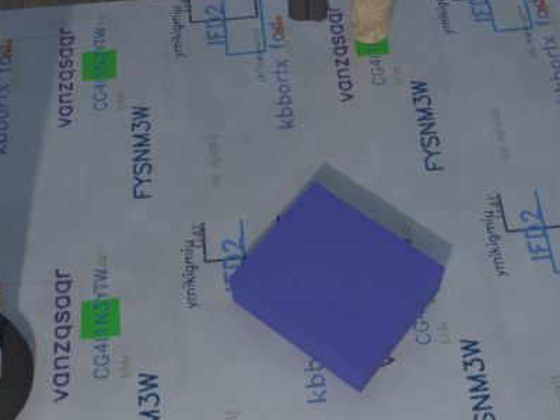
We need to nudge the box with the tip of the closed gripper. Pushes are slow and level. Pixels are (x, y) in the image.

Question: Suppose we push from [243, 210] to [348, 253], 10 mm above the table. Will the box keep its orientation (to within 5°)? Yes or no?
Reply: No

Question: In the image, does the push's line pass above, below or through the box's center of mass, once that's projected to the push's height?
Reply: Above it

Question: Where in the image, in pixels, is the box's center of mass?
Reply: [336, 284]

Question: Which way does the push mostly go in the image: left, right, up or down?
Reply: right
